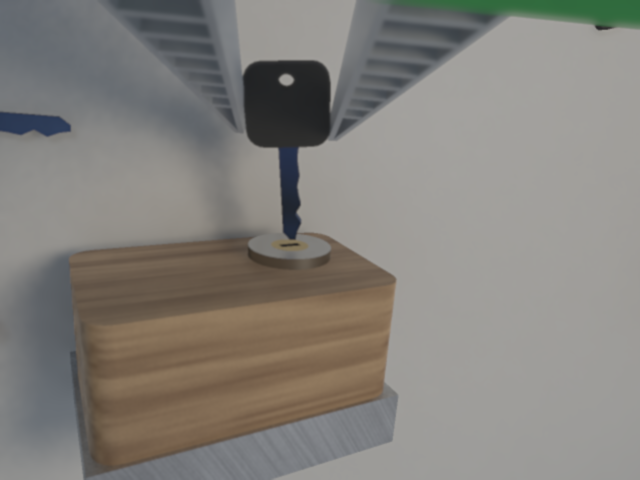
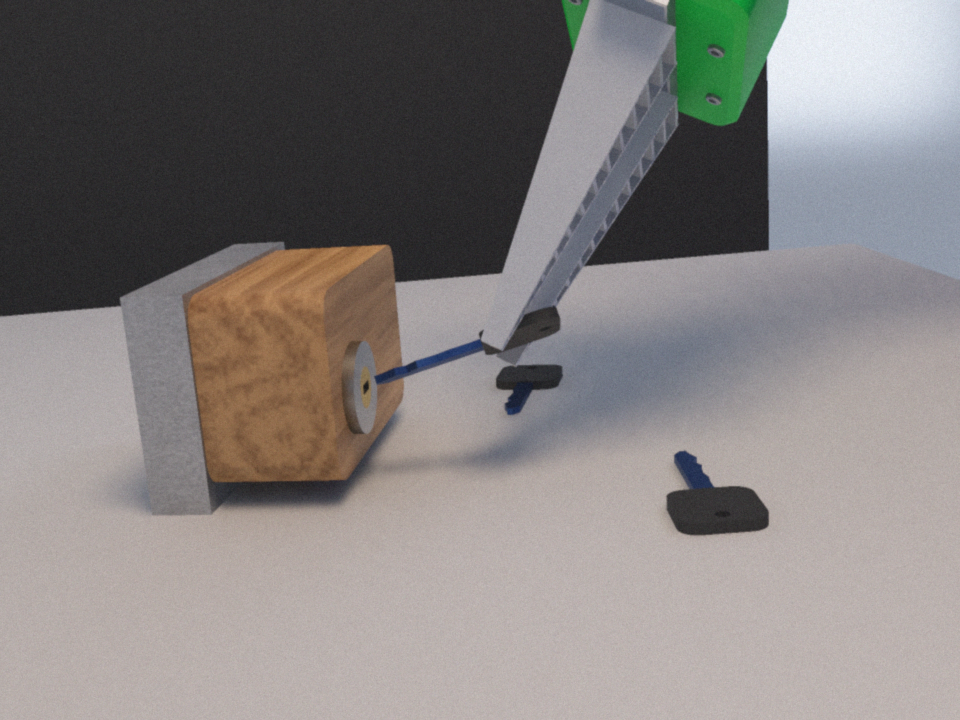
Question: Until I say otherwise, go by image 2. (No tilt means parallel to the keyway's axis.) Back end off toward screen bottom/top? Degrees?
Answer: Toward screen top, 17°
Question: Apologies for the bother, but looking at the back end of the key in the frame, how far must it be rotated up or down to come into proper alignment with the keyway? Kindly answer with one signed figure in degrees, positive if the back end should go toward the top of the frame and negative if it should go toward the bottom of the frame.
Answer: -17°
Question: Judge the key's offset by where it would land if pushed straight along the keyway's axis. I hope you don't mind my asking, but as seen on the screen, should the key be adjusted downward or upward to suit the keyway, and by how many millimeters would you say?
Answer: Downward, 2 mm
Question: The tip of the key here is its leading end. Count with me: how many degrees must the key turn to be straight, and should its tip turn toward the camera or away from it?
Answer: 8 degrees, away from the camera.
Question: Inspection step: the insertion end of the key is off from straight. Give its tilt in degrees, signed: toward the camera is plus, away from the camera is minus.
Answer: 8°
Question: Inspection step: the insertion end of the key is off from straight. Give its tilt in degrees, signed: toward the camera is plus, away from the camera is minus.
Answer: 8°
